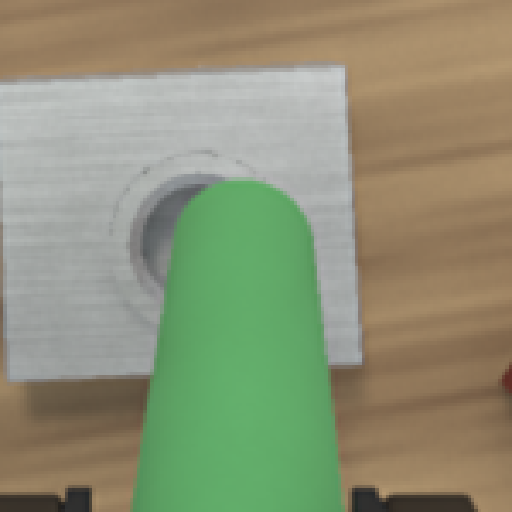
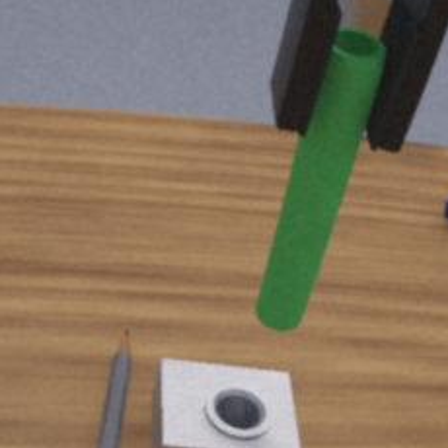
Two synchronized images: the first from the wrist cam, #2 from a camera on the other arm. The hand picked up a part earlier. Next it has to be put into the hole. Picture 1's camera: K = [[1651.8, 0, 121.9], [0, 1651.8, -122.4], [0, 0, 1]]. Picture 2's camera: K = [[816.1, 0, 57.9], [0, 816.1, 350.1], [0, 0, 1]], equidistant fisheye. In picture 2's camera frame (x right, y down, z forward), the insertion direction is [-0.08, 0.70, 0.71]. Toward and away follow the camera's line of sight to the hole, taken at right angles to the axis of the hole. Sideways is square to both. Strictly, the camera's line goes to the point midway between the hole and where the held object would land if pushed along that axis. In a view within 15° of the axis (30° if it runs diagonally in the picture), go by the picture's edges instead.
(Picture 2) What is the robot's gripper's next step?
Swing the part's back end 11° to the far side, pivoting on its tip. Shift the part 1.2 mm left and 5.7 mm to the near side. Then push it straight in.
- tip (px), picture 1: (243, 248)
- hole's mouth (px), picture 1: (199, 245)
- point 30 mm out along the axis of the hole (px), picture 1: (212, 280)
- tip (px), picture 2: (278, 311)
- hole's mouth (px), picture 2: (239, 408)
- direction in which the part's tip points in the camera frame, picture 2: [0.02, 0.58, 0.82]
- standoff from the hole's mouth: 40.8 mm
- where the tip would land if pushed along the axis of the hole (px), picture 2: (247, 398)
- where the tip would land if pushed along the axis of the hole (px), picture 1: (221, 206)
